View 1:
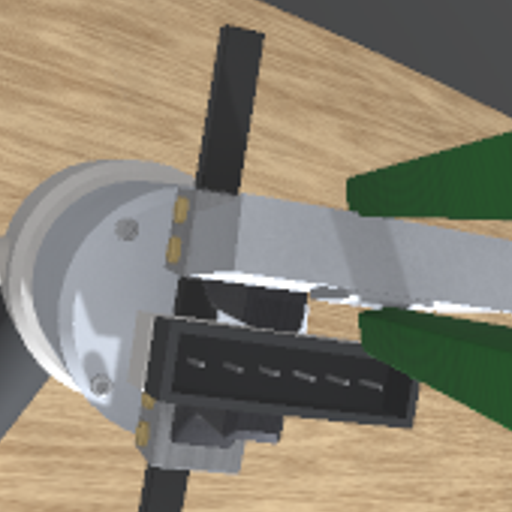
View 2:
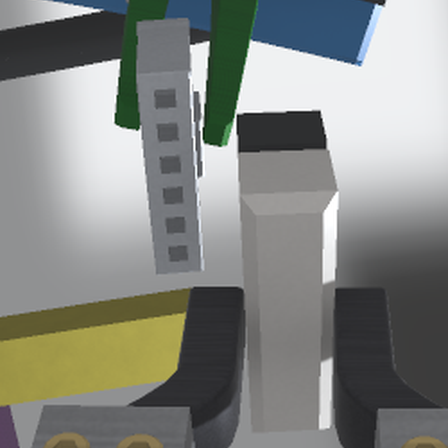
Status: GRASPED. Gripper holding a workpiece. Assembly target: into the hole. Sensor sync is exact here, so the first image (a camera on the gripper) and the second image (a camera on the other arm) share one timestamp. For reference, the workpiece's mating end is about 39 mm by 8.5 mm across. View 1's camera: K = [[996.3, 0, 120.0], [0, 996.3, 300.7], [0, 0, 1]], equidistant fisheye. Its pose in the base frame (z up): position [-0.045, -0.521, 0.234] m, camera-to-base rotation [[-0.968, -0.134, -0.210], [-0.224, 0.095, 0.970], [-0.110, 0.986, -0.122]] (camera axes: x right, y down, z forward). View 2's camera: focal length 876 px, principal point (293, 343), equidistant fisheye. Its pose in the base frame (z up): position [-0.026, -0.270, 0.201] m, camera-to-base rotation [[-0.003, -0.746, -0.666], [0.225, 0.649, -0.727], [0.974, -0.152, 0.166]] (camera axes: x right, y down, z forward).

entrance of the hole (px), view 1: (298, 378)
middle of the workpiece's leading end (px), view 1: (324, 264)
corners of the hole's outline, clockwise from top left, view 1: (179, 332), (414, 364), (405, 418), (170, 392)
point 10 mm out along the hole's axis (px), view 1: (324, 387)
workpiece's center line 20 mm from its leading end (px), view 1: (390, 258)
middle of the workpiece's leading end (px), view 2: (171, 180)
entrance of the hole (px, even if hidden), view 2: (280, 233)
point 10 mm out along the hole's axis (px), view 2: (276, 199)
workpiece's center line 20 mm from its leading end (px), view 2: (170, 125)
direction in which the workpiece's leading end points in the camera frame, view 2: [0.13, 0.66, -0.74]
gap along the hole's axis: 11.7 mm
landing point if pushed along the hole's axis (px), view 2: (168, 219)
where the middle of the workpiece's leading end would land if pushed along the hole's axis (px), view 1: (293, 262)
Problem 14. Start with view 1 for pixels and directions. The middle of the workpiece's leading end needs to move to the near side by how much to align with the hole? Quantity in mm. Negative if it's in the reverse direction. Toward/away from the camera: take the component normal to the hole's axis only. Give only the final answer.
-4.7
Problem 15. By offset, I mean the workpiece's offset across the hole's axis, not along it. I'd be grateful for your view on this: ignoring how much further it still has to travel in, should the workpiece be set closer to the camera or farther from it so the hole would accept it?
farther
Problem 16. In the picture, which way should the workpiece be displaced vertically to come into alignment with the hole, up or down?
Down
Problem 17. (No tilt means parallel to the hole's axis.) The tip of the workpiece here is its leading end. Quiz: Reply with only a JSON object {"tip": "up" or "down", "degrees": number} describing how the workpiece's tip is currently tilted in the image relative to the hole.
{"tip": "down", "degrees": 3}
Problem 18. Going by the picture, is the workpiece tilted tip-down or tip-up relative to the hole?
tip-down
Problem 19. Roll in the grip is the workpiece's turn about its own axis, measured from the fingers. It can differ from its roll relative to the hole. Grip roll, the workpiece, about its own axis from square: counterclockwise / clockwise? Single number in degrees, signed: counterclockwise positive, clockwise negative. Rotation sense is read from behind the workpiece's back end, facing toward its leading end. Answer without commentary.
-15
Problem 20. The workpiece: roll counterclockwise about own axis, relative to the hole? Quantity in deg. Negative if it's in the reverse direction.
1
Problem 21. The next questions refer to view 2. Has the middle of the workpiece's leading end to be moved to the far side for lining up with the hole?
yes
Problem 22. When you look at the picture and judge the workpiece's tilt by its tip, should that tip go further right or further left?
The tip should go further left.
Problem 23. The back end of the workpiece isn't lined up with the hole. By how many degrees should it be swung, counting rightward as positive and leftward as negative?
+3°
